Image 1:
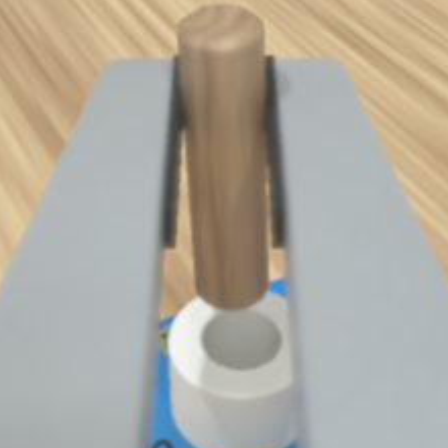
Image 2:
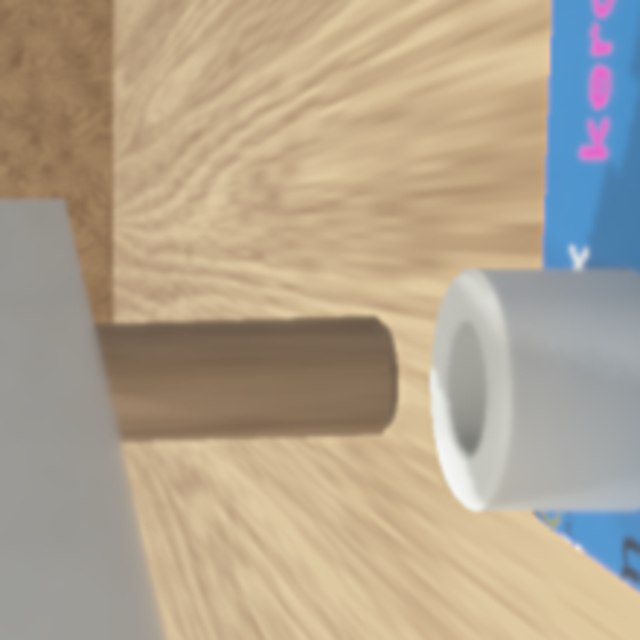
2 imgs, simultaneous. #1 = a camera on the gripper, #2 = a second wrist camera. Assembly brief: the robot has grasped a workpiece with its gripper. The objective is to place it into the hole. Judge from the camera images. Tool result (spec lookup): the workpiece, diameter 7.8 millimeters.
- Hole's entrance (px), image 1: (241, 336)
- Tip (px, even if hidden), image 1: (232, 287)
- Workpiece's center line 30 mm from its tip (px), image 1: (221, 46)
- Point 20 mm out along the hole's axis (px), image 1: (243, 189)
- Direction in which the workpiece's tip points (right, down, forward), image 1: [0.04, 0.86, 0.52]
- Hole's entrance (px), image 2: (463, 388)
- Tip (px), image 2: (386, 374)
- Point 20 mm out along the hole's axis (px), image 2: (147, 388)
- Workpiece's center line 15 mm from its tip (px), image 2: (156, 381)
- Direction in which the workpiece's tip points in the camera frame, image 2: [1.00, -0.03, -0.02]
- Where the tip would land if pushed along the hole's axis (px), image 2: (449, 374)
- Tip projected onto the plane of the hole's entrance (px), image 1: (231, 315)
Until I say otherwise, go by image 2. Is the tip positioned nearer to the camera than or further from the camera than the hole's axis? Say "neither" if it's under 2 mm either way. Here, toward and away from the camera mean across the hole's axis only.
Further
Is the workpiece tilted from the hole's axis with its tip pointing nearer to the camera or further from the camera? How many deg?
Nearer, 1°
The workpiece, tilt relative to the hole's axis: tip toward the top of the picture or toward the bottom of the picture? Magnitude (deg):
Up, 2°
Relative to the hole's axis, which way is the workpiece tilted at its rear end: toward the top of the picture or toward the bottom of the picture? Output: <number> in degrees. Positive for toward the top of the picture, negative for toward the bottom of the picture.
-2
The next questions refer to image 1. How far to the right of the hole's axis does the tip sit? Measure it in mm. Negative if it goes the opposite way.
-1.0
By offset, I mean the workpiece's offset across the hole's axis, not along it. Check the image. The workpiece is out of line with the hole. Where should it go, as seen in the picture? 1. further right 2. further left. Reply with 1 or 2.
1
